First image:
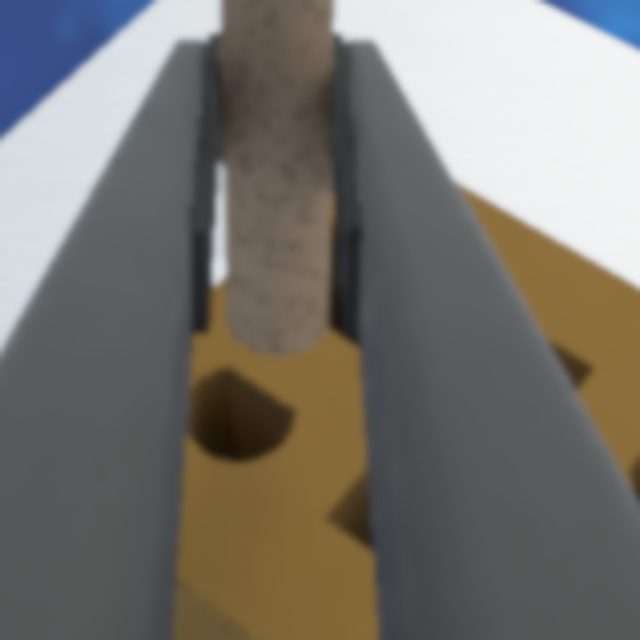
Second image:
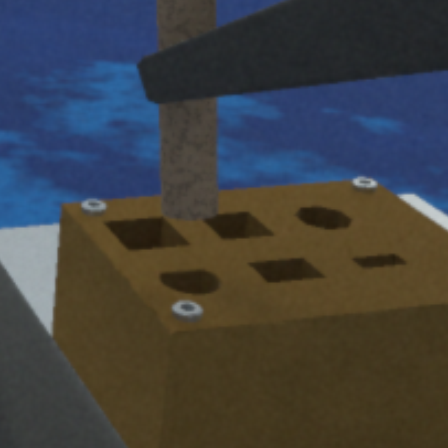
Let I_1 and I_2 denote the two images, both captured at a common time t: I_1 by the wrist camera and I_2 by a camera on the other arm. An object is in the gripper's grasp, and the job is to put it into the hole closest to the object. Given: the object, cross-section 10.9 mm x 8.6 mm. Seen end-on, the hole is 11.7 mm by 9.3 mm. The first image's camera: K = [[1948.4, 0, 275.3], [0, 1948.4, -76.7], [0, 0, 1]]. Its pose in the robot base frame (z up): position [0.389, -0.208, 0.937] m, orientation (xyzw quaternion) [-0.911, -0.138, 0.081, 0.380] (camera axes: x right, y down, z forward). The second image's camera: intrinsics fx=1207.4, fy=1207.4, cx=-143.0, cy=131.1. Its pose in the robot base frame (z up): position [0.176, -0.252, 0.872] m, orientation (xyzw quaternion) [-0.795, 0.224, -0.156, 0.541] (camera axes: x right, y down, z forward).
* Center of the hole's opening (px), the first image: [239, 411]
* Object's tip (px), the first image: [279, 315]
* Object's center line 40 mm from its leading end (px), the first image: [279, 6]
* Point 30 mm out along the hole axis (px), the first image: [221, 239]
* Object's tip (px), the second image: [189, 211]
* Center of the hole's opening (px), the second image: [189, 279]
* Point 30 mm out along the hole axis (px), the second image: [206, 138]
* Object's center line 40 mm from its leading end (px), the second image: [186, 11]
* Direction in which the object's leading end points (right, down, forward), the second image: [0.08, 0.97, 0.24]
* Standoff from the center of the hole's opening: 11.9 mm
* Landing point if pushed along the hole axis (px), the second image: [183, 265]
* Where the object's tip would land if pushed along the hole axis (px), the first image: [283, 379]
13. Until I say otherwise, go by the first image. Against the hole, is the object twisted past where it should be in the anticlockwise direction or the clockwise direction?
clockwise
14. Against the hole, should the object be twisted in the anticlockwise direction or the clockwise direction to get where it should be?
anticlockwise
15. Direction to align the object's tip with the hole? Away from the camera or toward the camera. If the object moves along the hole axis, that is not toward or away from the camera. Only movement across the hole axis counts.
Toward
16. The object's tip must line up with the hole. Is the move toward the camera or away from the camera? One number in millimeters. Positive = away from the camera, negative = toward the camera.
-3.3
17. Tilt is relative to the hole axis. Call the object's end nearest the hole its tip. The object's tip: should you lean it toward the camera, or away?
away
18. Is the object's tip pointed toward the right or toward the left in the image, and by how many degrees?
Toward the left, 3.1°
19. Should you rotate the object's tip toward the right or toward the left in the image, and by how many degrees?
Toward the right, 3.1°
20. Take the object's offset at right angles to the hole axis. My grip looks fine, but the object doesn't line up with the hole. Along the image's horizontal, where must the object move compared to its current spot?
To the left of it.
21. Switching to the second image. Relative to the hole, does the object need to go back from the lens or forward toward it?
Forward toward the lens, 5.8 mm.
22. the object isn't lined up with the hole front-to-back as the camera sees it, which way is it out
back, away from the camera
